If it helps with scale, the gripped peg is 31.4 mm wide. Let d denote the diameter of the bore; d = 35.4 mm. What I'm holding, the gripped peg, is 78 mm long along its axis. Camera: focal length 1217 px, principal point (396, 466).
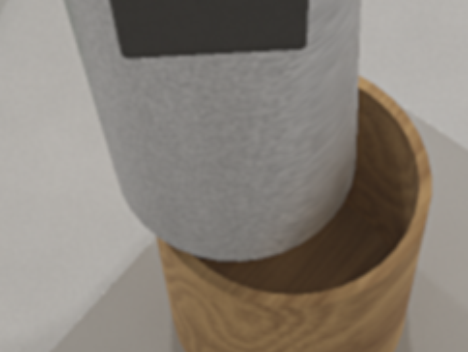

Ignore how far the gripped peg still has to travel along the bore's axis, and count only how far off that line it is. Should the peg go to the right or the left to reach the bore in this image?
The right
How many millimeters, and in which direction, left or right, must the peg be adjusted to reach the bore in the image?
7 mm, right
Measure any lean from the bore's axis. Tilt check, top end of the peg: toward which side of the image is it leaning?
Left
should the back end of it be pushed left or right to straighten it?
right
